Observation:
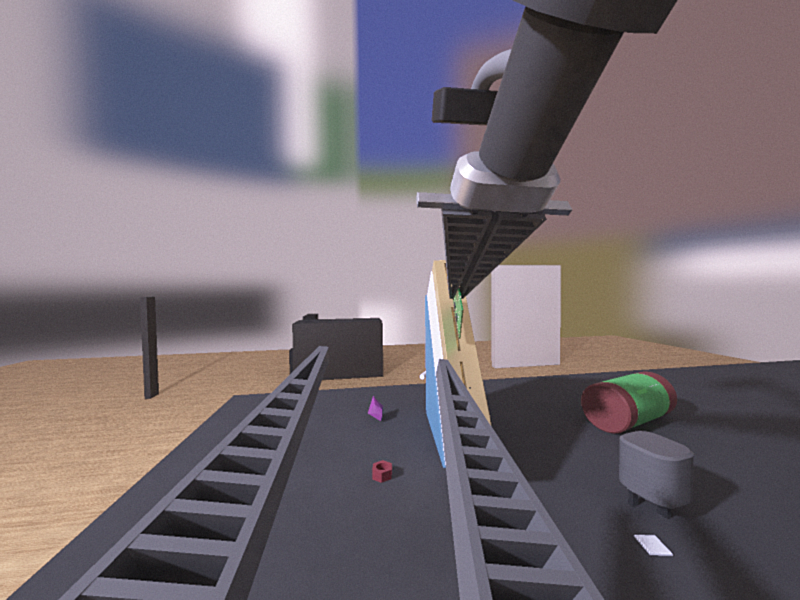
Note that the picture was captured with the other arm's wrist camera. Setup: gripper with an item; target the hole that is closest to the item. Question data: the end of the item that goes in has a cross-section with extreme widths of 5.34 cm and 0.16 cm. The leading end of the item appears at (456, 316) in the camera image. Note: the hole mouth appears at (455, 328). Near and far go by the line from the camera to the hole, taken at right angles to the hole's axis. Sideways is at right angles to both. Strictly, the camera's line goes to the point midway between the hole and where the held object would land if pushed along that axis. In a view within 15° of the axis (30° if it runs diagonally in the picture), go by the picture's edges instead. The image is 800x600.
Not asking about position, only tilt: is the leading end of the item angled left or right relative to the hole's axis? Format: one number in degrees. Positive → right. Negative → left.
+7
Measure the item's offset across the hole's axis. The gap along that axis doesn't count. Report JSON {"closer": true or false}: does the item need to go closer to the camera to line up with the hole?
{"closer": true}
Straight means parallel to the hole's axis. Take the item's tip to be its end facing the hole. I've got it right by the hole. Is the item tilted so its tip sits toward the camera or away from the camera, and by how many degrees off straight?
Tip away from the camera, 3°
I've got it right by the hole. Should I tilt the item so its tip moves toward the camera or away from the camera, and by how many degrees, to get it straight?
Tip toward the camera, 3°
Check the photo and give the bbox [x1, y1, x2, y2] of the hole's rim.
[450, 306, 461, 351]
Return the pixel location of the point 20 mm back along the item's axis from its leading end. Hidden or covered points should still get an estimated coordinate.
(456, 307)
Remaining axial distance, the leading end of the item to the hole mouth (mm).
7.2 mm
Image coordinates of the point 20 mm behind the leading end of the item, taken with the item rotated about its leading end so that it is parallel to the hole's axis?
(459, 306)
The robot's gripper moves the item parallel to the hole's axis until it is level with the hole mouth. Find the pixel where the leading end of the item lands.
(455, 320)
